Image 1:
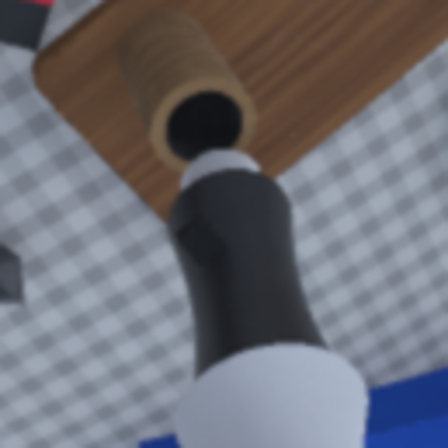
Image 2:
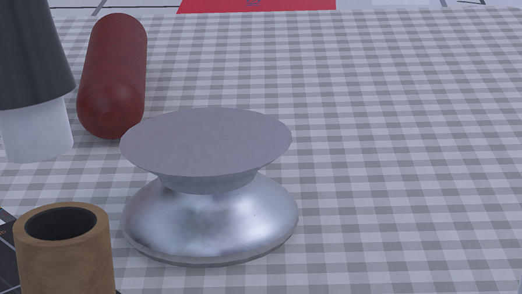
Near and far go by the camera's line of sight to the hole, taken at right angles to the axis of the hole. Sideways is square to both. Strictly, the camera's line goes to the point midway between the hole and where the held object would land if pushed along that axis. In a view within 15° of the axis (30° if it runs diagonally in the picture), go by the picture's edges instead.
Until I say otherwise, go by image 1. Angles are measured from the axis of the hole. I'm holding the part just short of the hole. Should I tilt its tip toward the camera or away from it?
Toward the camera.
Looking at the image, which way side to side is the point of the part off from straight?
Right
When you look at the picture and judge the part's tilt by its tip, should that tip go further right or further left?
The tip should go further left.
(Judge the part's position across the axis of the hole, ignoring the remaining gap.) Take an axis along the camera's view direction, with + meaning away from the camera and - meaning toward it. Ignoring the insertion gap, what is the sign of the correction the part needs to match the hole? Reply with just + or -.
-
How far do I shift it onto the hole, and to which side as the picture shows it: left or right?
2.1 mm to the right
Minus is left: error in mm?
-2.1 mm
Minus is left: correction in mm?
2.1 mm
